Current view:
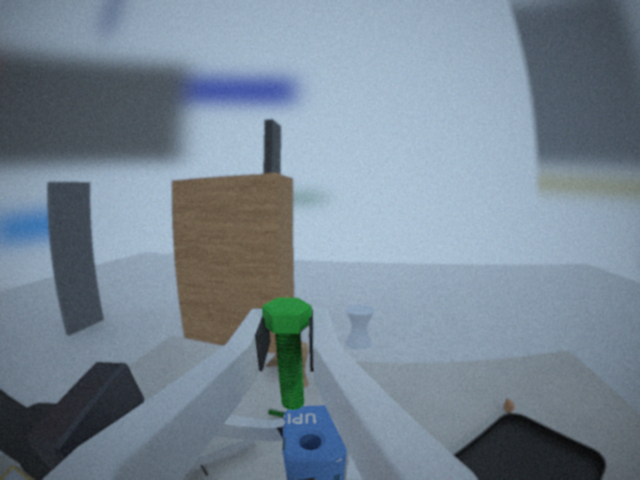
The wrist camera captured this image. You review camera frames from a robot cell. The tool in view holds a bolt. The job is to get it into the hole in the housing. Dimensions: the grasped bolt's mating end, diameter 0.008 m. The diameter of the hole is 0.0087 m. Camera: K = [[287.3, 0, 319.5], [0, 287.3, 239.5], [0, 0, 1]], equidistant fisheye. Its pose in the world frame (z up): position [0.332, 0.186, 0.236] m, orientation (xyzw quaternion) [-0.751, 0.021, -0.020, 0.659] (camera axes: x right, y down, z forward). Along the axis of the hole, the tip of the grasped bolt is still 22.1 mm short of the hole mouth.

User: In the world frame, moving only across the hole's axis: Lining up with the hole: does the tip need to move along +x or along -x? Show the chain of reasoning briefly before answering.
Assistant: Move right ≈ 5.3 mm, along [1.00, 0.03, 0.01]
Move farther from the camera ≈ 0.8 mm, along [-0.03, 1.00, 0.07]
x: 5.3 × 1.0 + 0.8 × -0.03 = 5.3 mm
=> +x
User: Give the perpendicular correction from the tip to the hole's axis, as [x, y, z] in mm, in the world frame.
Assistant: [5.3, 1.0, 0.1]
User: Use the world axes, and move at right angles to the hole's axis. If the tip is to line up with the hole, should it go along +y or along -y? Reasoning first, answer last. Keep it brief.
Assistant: Move right ≈ 5.3 mm, along [1.00, 0.03, 0.01]
Move farther from the camera ≈ 0.8 mm, along [-0.03, 1.00, 0.07]
y: 5.3 × 0.03 + 0.8 × 1.0 = 1.0 mm
=> +y
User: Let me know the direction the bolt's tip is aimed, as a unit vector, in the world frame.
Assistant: [0.02, 0.03, -1.00]
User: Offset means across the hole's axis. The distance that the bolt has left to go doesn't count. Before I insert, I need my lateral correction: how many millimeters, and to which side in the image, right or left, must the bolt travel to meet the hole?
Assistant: 5.3 mm, right
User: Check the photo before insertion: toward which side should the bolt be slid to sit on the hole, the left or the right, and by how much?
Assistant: The right, 5.3 mm
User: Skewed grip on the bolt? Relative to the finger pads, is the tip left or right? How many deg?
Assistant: 0°
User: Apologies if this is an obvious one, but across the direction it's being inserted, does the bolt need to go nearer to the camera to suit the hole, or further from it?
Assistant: further
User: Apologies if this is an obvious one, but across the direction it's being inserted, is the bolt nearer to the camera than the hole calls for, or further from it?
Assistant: nearer
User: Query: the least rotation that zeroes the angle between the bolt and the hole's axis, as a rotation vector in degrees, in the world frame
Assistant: [3, 0, 0]
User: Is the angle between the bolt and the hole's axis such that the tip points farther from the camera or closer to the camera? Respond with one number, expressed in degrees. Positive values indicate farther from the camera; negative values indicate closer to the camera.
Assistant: -3
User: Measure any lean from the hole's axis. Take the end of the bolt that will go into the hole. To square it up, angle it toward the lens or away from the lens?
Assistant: Away from the lens
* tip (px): (293, 403)
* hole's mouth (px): (310, 439)
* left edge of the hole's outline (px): (298, 440)
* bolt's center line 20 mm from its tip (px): (289, 354)
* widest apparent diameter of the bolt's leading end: 23 px
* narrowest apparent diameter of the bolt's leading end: 14 px
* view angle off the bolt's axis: 49°
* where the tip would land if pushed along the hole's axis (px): (296, 441)
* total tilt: 3°
